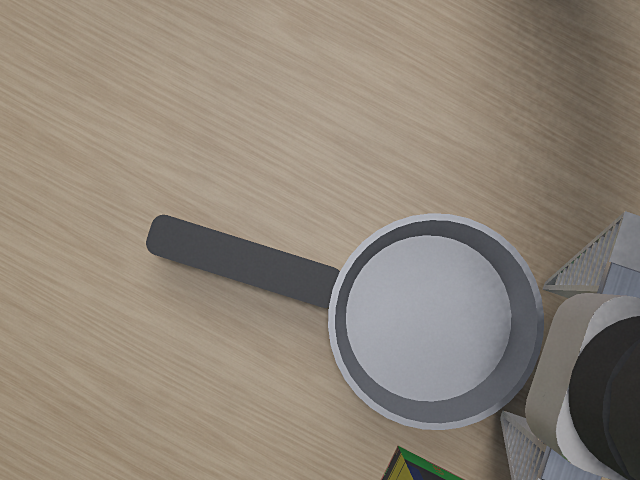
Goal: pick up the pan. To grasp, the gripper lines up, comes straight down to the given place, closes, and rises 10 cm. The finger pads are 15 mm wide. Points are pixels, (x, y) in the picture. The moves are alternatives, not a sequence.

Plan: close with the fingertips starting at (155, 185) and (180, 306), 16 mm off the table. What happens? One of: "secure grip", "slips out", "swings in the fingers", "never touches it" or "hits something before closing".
swings in the fingers

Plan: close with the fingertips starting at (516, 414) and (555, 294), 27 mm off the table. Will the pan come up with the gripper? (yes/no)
no
